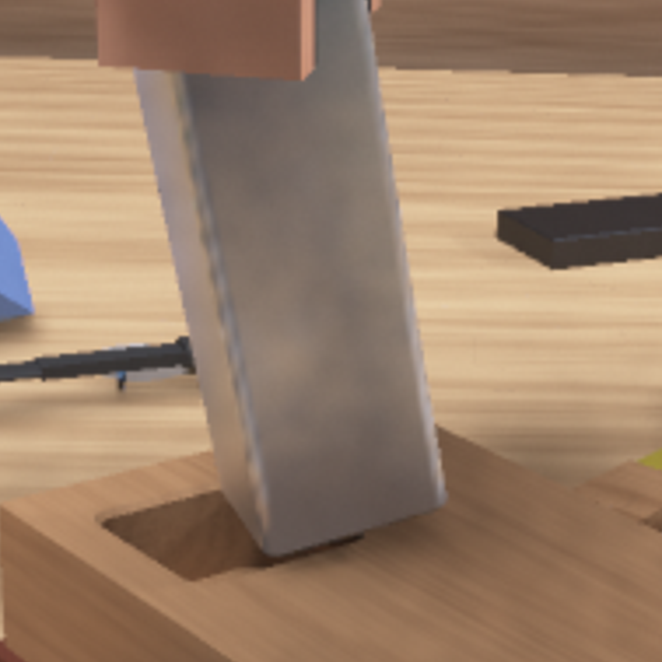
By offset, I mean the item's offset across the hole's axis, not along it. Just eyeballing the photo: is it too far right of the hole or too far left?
It's too far right.

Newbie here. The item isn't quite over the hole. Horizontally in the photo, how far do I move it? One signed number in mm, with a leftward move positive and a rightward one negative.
+13.6 mm

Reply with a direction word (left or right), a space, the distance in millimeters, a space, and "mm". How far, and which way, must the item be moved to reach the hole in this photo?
left 13.6 mm

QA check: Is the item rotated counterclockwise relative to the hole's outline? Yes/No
No

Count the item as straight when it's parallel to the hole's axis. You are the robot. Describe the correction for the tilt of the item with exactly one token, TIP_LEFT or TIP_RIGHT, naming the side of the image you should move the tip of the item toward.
TIP_LEFT

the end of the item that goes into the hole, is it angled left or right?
right

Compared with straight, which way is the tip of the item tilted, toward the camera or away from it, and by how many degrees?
Away from the camera, 3°
